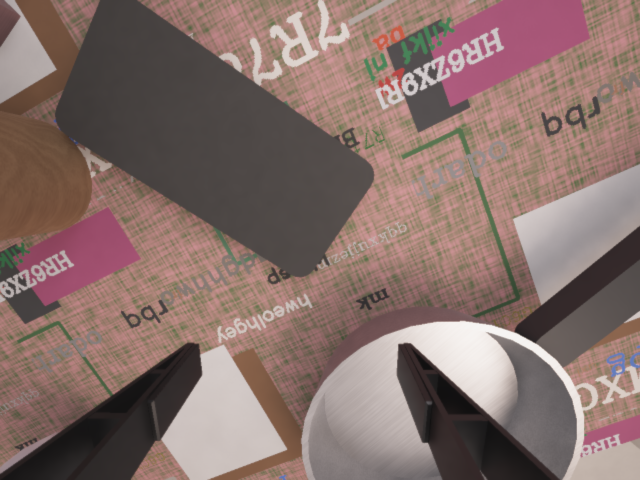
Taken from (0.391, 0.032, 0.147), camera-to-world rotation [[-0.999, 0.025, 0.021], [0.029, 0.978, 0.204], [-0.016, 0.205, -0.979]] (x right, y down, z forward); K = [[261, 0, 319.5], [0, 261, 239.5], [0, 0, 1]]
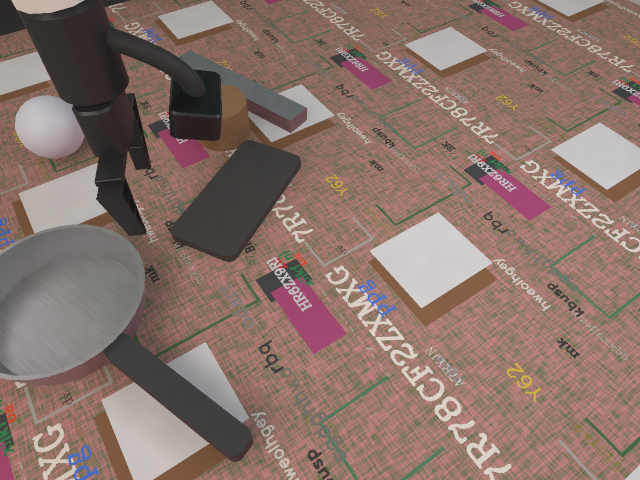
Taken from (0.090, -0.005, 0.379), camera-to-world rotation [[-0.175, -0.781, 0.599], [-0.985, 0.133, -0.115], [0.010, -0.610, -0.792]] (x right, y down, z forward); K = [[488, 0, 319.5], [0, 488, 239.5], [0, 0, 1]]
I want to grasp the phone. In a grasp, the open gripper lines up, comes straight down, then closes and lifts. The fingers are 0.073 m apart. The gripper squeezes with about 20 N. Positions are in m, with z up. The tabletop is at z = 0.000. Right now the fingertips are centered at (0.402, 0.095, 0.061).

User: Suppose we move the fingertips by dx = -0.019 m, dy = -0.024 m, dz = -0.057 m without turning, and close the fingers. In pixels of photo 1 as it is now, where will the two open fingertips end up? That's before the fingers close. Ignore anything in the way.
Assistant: (275, 255) and (404, 255)

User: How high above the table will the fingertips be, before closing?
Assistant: 0.004 m

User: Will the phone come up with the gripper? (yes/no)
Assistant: no

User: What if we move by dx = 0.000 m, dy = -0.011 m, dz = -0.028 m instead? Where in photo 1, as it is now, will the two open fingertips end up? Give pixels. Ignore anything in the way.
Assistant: (226, 299) and (381, 299)

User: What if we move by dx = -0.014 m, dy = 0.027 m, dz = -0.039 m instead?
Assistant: (265, 356) and (401, 356)

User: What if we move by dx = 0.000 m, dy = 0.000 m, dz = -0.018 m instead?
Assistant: (220, 332) and (385, 332)
